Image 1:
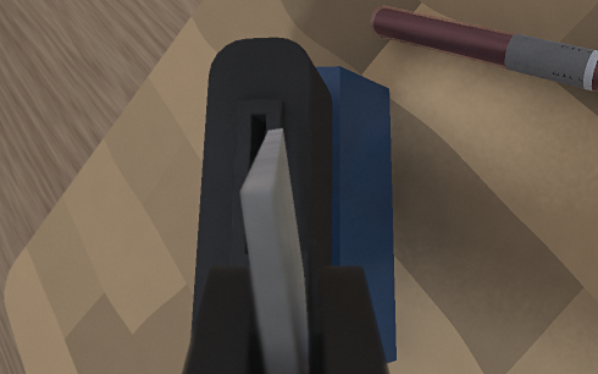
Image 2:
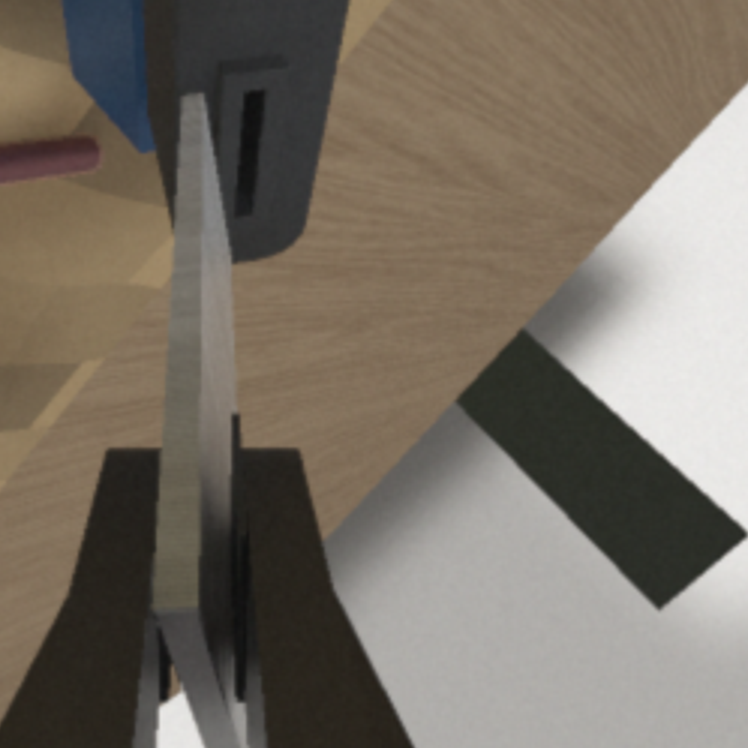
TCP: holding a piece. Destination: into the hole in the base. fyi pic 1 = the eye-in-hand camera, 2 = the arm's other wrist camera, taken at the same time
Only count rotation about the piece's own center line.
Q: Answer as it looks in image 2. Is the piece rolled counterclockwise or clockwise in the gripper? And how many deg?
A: Counterclockwise, 8 deg
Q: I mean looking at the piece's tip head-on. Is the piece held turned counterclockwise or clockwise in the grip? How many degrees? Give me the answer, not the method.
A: Clockwise, 8 deg
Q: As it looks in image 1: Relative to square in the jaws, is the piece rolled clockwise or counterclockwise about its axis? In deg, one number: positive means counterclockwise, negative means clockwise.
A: 8
